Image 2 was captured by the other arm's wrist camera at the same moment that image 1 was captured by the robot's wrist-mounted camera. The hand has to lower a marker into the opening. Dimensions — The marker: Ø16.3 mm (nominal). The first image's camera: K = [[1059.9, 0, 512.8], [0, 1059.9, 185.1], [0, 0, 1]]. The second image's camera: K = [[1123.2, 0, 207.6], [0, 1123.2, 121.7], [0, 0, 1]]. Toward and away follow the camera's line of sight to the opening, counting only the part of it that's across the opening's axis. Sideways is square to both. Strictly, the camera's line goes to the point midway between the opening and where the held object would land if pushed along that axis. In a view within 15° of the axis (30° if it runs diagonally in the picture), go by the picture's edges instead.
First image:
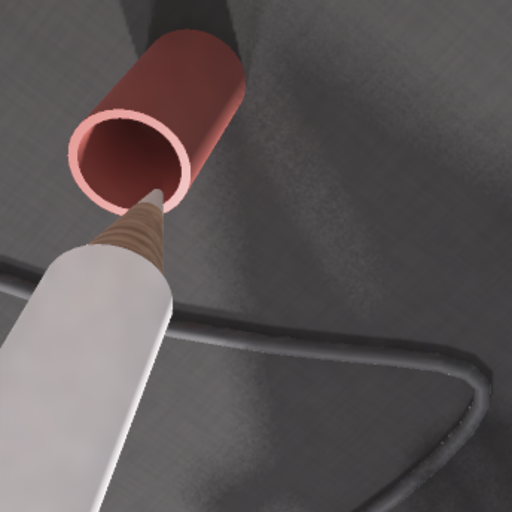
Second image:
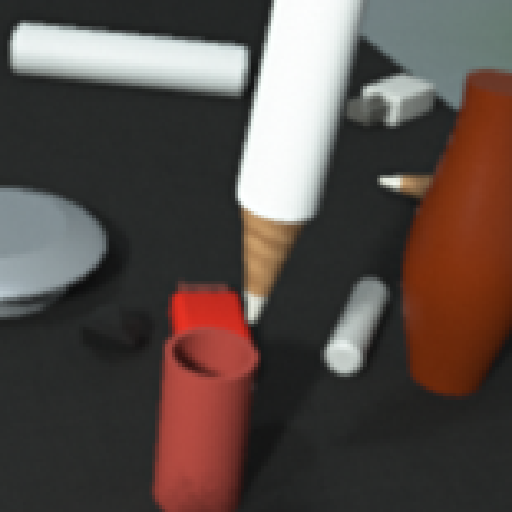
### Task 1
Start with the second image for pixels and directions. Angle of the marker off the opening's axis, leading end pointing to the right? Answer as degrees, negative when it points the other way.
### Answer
-5
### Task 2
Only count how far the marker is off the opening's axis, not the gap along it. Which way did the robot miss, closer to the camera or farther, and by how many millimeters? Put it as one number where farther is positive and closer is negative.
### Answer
-2.8 mm
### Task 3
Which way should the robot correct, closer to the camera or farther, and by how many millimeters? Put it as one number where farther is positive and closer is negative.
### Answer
+2.8 mm
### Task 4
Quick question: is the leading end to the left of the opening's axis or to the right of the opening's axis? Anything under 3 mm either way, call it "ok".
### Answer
right
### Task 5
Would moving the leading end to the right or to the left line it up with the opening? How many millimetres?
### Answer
left, 7.7 mm
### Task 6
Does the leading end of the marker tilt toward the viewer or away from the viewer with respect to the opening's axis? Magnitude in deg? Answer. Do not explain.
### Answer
away, 2°
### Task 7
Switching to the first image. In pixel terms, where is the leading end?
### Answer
(157, 193)
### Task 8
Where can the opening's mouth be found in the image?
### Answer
(129, 165)
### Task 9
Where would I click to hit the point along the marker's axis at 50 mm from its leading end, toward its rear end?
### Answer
(55, 407)
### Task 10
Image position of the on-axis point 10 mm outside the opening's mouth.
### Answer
(107, 194)
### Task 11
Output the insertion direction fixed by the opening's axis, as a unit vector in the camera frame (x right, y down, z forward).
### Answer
[0.02, -0.47, 0.88]
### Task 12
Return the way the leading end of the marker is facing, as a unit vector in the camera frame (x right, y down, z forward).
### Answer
[-0.07, -0.46, 0.88]
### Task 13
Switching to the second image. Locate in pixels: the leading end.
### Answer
(251, 319)
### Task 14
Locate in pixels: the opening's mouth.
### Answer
(211, 353)
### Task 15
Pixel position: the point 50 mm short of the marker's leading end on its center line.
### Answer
(299, 100)
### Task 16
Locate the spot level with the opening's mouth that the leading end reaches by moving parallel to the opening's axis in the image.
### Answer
(246, 364)
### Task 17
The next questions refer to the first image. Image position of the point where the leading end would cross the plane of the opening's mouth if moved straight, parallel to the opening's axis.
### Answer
(179, 160)
